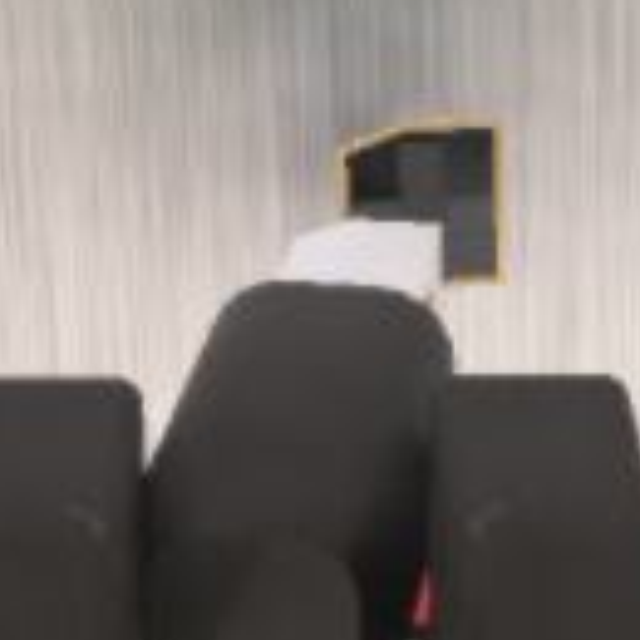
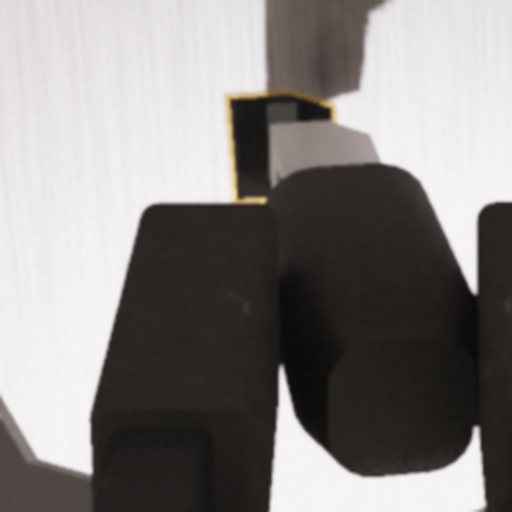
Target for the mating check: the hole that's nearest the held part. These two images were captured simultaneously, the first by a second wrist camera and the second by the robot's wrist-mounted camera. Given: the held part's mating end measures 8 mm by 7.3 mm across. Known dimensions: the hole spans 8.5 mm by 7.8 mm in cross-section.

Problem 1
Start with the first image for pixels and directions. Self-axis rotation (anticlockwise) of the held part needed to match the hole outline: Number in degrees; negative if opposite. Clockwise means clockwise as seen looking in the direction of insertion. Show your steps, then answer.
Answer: Across its tip, its midline runs from (295, 287) to (439, 296)
Matched to the hole, that would run from (295, 290) to (439, 294)
So it's rolled about 2° clockwise
Answer: +2
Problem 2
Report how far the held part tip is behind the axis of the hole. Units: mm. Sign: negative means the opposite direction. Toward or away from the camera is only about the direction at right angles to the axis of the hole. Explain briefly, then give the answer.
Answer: The first image: tip at (367, 292), hole at (421, 205)
The second image: tip at (320, 171), hole at (283, 146)
Let g be the gap along the axis, d the offset away from the first image's camera, and s the offset to the right in the first image
s ≈ -2.7 mm
In the first image it looks 4.3 mm out along the axis: 0.37 g + 0.93 d + 0.02 s = 4.3
In the second image it looks 1.8 mm out along the axis: 0.39 g - 0.92 d + 0.02 s = 1.8
Solving: g = 8.1 mm, d = 1.4 mm
Answer: +1.4
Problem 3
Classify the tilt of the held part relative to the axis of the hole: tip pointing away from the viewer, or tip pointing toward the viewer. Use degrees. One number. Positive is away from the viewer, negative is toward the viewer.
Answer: 0
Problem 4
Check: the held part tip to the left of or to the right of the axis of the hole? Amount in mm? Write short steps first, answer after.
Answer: Tip at (367, 292), hole at (421, 205)
Gap along the axis ≈ 8.2 mm
Pushed straight in, it lands at (369, 231)
Its miss has a component of 51.8 px to the left
Scale that way ≈ 18.96 px/mm
Offset = 51.8 / 18.96 = 2.7 mm
Answer: 2.7 mm left
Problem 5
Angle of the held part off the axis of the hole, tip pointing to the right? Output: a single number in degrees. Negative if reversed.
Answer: +7
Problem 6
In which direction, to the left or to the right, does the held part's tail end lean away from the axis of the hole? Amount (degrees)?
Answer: 7 degrees left
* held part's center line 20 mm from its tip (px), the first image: (306, 473)
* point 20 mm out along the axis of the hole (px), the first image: (423, 365)
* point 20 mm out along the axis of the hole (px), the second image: (282, 263)
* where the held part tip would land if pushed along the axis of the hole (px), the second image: (318, 127)
